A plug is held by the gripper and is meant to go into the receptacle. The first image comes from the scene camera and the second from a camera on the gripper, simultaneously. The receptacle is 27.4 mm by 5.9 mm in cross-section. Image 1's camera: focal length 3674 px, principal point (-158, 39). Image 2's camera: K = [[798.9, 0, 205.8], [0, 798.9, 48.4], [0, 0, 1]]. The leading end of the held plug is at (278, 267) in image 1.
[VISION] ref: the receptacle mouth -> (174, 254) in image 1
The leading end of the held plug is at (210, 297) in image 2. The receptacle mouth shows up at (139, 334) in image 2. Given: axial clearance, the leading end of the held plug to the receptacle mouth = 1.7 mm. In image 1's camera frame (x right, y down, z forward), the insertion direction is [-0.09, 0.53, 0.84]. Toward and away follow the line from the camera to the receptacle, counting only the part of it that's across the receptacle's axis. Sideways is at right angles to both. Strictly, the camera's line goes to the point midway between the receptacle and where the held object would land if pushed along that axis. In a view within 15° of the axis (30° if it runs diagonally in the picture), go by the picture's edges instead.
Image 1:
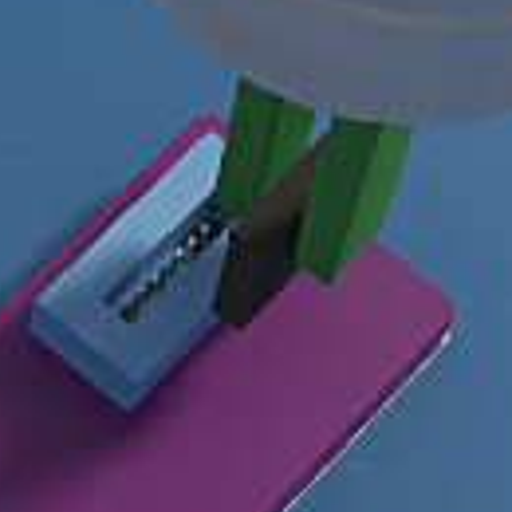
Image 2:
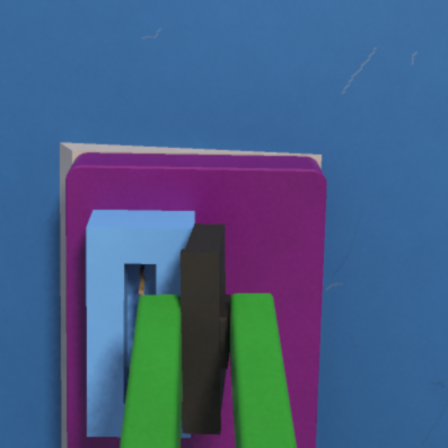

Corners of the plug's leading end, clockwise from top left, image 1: (314, 204), (345, 224), (240, 333), (209, 311)
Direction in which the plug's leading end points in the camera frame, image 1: [-0.09, 0.64, 0.76]
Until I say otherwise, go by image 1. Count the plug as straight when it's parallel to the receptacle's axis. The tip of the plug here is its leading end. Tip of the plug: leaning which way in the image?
Right
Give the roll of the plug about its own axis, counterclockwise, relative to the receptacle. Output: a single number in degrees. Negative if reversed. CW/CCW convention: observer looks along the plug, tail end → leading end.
2
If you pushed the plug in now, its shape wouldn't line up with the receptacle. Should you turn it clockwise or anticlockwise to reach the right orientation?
Turn it clockwise.
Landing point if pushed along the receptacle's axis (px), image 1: (276, 273)
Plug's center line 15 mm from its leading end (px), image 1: (296, 206)
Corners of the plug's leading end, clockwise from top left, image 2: (194, 223), (225, 223), (226, 371), (196, 370)
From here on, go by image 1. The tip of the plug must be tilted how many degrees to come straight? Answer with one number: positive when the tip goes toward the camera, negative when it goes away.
-7°
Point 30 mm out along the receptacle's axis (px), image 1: (209, 151)
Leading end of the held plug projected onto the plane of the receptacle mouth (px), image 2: (210, 293)
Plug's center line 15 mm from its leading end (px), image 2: (203, 330)
